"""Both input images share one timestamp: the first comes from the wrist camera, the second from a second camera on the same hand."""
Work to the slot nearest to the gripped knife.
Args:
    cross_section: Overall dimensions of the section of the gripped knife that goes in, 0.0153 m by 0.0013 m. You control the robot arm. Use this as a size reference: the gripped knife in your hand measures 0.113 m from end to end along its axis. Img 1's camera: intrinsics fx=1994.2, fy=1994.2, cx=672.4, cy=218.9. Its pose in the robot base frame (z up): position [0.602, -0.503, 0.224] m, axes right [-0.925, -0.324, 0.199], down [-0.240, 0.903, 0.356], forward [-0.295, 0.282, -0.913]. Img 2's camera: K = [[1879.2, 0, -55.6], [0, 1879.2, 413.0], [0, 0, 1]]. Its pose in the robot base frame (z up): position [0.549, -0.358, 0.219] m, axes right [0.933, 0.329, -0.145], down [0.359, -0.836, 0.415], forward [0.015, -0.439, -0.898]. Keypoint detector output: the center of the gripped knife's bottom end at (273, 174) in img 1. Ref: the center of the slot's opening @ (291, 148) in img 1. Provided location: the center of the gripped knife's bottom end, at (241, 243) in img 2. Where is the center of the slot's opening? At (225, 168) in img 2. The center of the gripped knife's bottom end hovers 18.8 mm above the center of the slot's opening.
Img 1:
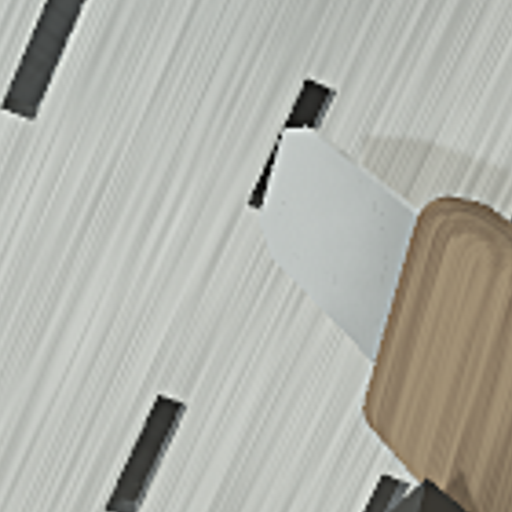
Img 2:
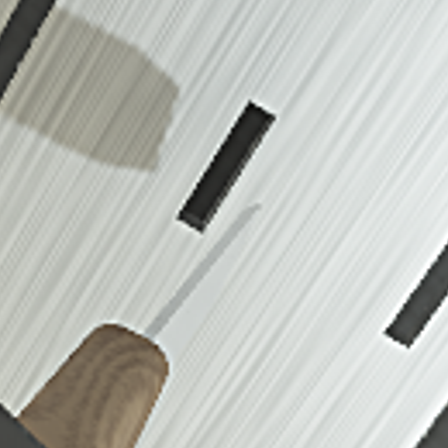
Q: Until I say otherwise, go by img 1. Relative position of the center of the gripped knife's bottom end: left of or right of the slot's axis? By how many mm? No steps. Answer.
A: 2 mm left
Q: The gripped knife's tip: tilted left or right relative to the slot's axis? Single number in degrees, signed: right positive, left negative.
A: -16
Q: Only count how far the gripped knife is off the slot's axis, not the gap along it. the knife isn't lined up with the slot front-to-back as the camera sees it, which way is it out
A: forward, toward the camera
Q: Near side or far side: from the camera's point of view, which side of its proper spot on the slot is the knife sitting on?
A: Near side
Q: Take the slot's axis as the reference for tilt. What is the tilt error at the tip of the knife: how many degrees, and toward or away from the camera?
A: 3° away from the camera
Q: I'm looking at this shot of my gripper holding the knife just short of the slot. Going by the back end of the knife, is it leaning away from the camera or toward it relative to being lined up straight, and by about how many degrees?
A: Toward the camera, 3°
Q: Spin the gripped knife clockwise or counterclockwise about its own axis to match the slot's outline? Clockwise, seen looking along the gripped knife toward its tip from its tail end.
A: clockwise
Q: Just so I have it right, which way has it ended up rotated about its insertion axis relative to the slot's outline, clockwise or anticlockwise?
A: Anticlockwise
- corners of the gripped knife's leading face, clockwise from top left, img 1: (283, 127), (288, 128), (263, 221), (258, 220)
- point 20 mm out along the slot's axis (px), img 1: (295, 204)
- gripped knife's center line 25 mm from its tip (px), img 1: (341, 236)
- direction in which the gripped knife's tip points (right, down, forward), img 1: [-0.45, -0.28, 0.85]
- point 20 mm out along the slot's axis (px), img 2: (223, 218)
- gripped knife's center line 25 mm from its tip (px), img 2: (177, 323)
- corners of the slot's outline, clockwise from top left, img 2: (249, 100), (277, 116), (202, 233), (175, 218)
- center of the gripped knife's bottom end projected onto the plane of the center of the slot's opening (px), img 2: (241, 194)
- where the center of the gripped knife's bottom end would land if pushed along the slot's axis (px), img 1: (271, 123)
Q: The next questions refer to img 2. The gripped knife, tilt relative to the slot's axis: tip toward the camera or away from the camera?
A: toward
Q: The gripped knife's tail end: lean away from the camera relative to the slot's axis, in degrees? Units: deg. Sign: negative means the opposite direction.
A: 2
